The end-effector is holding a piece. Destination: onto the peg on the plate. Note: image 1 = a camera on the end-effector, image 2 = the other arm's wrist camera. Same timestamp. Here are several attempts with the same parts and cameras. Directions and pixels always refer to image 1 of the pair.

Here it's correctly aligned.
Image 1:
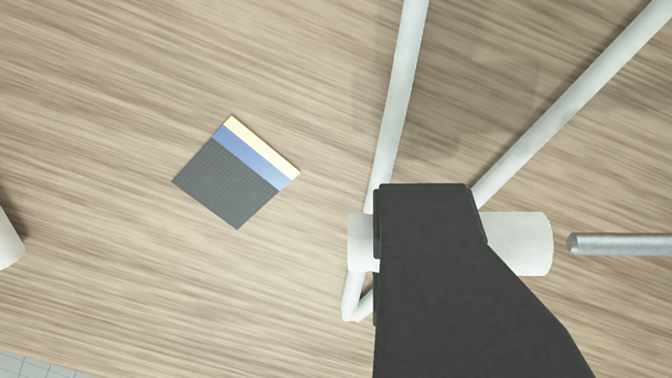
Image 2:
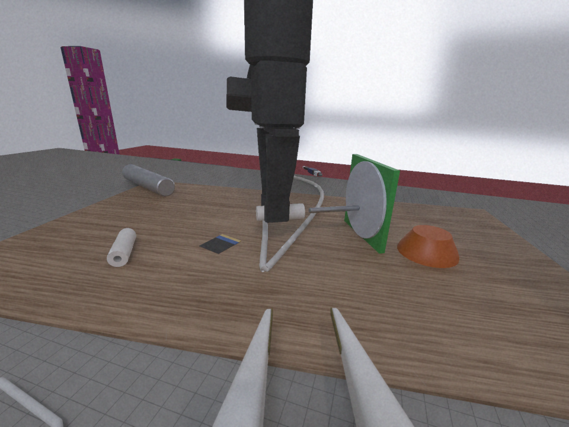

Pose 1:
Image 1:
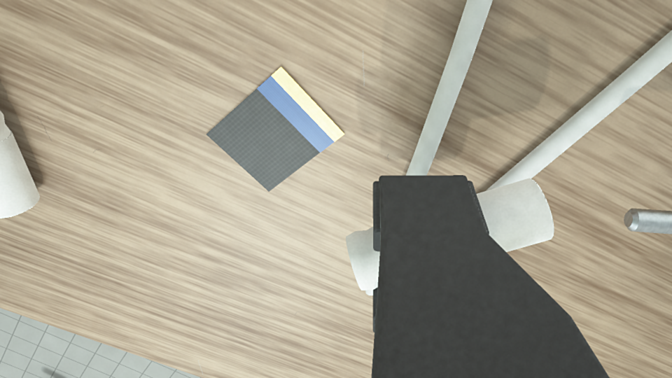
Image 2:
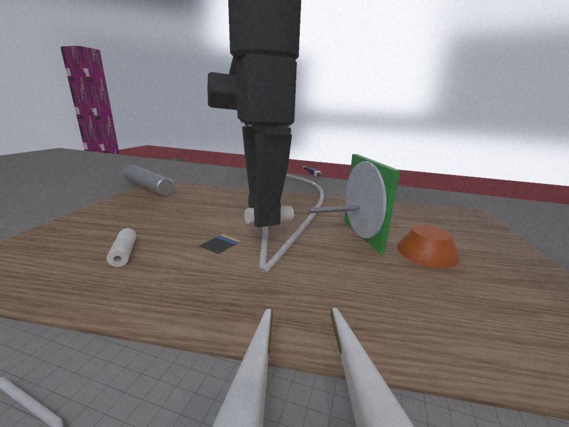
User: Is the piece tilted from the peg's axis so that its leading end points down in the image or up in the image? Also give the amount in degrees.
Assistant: Up, 21°
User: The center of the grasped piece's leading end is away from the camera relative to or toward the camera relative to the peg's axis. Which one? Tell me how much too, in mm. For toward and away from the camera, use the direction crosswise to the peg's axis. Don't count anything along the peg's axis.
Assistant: Away, 1.5 mm
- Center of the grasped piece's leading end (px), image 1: (539, 208)
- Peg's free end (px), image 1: (628, 219)
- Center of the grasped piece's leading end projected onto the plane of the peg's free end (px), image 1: (624, 214)

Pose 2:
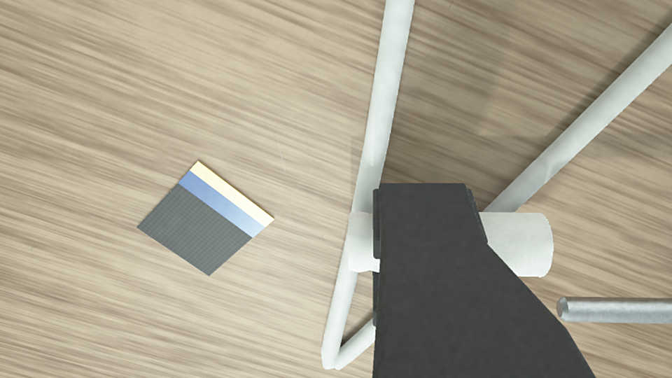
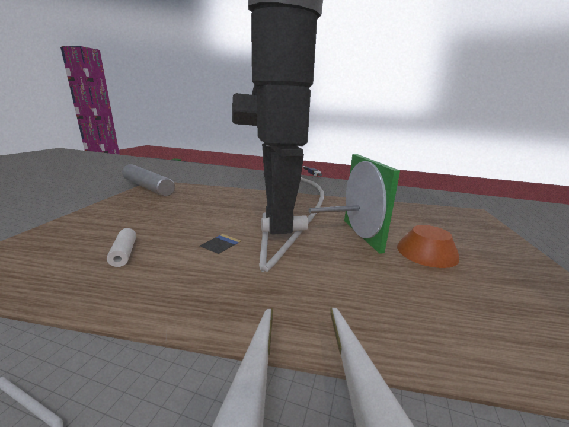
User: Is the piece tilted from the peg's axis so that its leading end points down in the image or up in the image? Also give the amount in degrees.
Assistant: 0°
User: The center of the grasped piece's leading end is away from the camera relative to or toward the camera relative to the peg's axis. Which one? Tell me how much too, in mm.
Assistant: Away, 8.5 mm
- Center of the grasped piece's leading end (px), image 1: (541, 244)
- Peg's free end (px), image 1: (559, 308)
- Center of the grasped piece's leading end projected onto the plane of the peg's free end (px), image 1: (542, 244)
